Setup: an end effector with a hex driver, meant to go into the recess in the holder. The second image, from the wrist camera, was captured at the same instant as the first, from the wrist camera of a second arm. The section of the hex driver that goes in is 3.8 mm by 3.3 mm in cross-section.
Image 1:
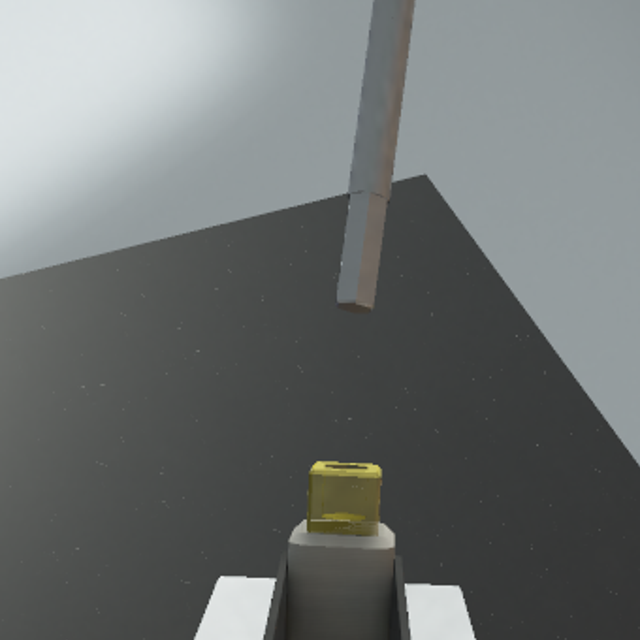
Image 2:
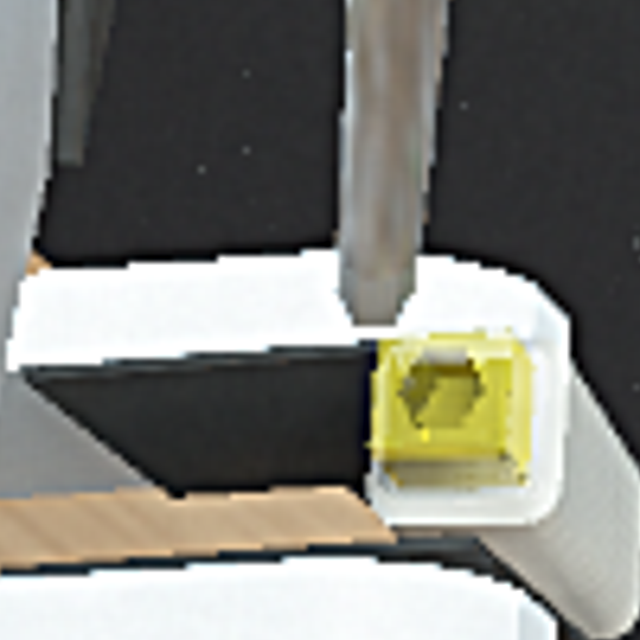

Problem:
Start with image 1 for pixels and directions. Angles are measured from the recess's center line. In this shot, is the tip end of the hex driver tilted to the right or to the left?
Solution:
It's tilted to the left.

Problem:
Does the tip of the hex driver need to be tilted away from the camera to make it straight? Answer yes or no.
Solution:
yes

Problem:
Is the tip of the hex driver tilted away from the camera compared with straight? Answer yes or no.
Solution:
no
